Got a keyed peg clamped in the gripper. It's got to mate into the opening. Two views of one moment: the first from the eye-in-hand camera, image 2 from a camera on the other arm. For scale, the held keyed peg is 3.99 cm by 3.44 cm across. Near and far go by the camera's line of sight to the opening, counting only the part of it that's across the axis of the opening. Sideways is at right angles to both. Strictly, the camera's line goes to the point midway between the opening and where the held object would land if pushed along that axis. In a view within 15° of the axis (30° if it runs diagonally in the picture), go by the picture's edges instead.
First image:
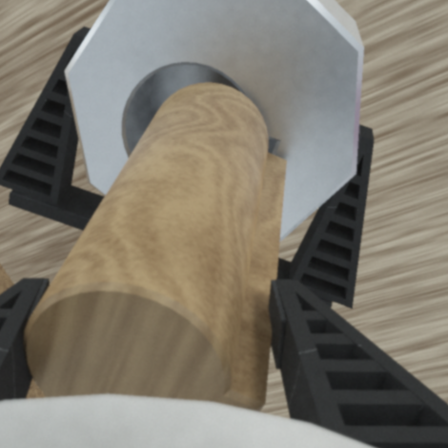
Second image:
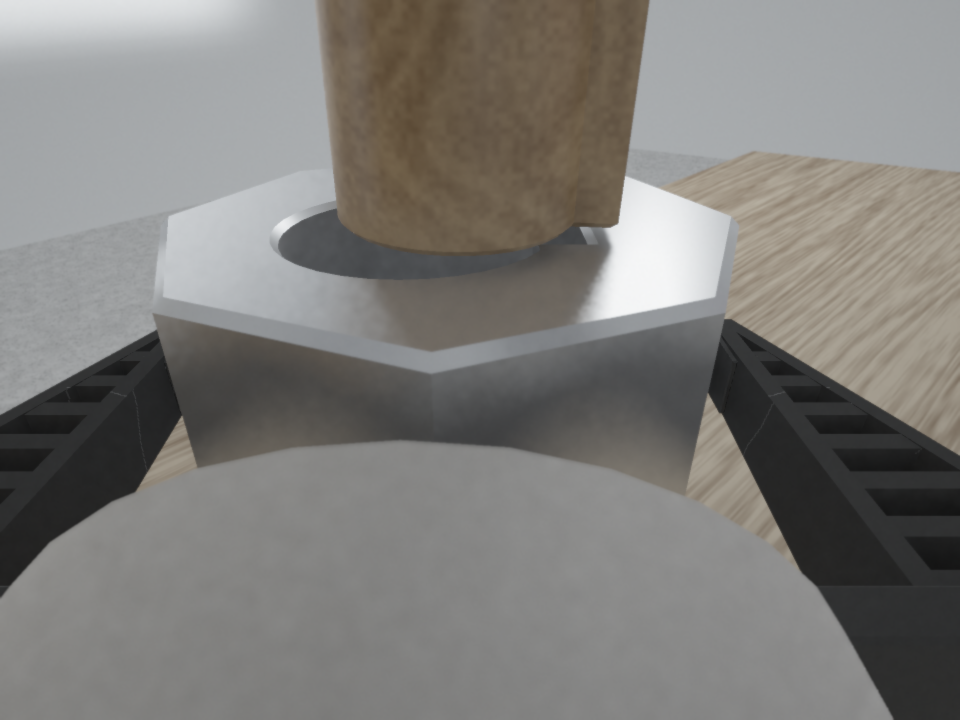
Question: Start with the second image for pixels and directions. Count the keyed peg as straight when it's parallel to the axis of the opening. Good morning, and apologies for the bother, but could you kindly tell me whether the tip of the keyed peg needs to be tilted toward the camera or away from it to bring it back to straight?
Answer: Toward
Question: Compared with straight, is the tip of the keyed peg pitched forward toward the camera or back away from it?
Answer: The tip is pitched back away from the camera.
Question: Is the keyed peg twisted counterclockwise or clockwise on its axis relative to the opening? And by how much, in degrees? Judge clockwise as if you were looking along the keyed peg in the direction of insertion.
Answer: clockwise, 4 degrees
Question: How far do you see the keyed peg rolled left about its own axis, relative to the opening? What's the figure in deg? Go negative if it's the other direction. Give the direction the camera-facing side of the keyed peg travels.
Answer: 4
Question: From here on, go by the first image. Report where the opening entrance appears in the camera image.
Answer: (188, 135)
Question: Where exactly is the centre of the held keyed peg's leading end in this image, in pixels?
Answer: (209, 142)
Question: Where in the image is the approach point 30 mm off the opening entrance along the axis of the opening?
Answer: (168, 174)
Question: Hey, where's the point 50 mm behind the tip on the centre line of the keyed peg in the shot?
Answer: (178, 225)
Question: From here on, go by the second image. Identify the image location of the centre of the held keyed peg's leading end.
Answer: (457, 214)
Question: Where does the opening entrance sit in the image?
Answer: (413, 226)
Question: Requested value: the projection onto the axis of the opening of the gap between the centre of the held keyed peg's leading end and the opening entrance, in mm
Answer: 2 mm
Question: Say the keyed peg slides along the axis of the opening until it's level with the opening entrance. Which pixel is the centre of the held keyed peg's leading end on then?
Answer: (457, 225)
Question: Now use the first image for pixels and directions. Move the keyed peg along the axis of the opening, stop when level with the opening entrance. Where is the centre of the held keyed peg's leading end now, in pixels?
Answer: (210, 140)
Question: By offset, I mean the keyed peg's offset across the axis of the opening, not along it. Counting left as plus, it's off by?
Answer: -6 mm
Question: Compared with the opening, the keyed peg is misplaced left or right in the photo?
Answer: Right
